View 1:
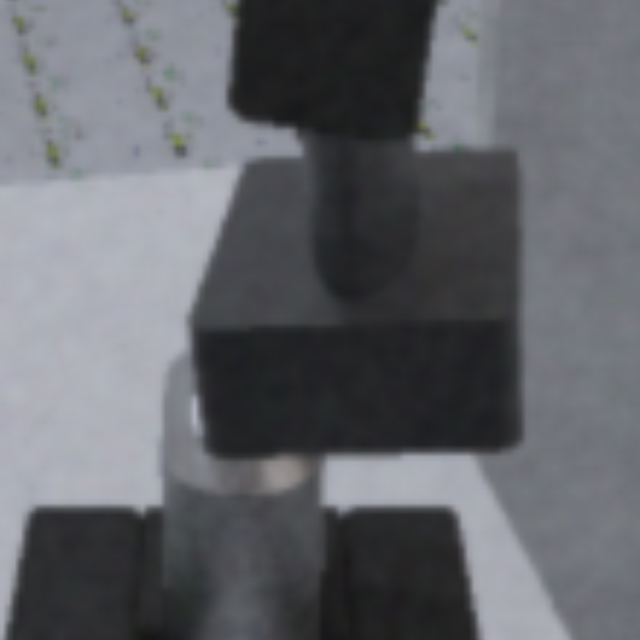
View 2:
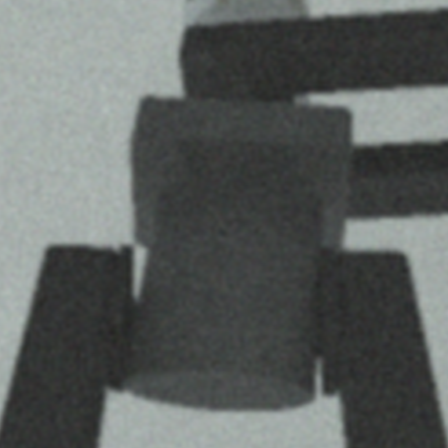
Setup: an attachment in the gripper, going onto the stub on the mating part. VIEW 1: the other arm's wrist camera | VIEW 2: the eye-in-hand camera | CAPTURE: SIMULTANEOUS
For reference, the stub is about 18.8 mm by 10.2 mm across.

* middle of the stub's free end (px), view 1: (242, 385)
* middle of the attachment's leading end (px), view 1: (376, 353)
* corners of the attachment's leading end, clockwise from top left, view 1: (257, 272), (523, 262), (523, 454), (199, 462)
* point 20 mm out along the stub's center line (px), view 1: (242, 94)
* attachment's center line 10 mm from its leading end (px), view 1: (365, 206)
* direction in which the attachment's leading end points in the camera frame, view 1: [0.11, 0.91, 0.40]
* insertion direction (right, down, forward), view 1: [0.02, 0.87, 0.48]
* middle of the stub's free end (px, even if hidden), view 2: (252, 200)
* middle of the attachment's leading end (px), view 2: (243, 156)
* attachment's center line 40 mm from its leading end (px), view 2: (218, 390)
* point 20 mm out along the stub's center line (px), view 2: (255, 293)
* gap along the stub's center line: 2.1 mm
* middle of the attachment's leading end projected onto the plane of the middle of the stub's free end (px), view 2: (243, 148)
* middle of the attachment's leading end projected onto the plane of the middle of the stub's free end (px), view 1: (375, 381)
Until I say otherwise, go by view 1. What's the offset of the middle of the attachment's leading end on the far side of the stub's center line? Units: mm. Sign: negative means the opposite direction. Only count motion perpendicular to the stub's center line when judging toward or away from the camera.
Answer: 0.7
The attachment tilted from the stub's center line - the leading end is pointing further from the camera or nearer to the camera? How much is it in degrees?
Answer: nearer, 5°
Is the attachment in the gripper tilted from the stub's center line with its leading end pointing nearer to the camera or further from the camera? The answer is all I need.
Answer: nearer
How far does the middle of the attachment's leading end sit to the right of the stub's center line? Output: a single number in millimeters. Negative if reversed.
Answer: 8.4
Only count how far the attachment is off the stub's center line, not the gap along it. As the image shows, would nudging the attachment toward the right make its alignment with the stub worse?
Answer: Yes
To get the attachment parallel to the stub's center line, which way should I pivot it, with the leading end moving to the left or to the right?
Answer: left
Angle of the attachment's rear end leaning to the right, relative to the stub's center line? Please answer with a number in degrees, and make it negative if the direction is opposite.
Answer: -6
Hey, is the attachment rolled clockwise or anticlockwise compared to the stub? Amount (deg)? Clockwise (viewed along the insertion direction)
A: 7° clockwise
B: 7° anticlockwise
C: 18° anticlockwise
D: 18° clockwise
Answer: A
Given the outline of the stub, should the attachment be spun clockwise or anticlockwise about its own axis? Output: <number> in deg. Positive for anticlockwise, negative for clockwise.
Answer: 7
